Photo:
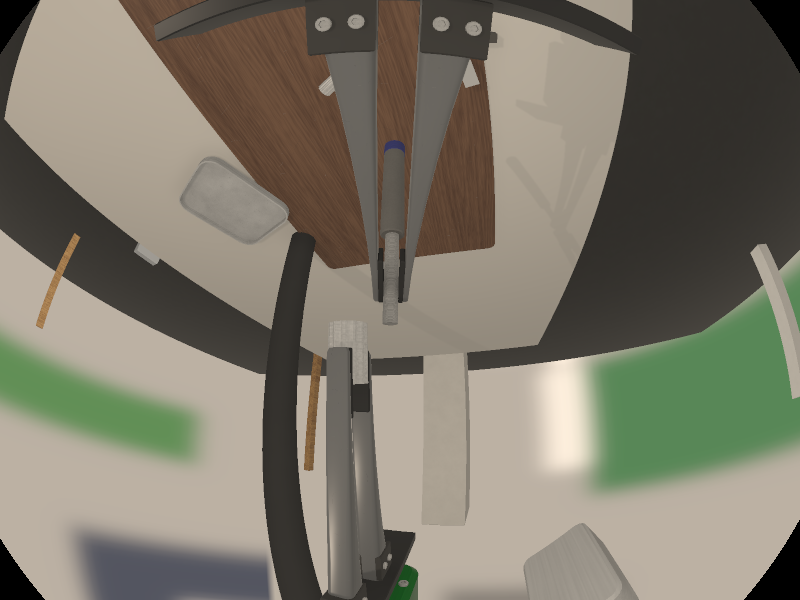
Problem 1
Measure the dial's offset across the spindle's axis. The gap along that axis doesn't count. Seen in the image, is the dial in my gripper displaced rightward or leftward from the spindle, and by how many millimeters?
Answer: Leftward, 17.6 mm

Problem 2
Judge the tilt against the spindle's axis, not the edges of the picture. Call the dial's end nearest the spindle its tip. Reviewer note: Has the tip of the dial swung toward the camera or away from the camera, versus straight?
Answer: The tip has swung 2.5° toward the camera.

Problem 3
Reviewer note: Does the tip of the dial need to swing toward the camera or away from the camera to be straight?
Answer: The tip needs to swing 2.5° away from the camera.

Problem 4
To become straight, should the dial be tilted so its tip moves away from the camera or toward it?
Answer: It should be tilted so its tip moves away from the camera.

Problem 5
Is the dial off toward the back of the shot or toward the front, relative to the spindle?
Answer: Toward the front

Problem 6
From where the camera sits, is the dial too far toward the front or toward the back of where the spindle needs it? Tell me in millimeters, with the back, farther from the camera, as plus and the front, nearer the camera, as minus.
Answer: -10.2 mm

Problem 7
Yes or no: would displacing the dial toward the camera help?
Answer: No

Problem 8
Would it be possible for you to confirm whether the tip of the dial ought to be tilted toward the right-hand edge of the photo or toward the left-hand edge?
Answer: It ought to be tilted toward the right-hand edge.

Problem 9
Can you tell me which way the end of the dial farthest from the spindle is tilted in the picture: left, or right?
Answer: Right

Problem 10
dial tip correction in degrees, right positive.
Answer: 2.6
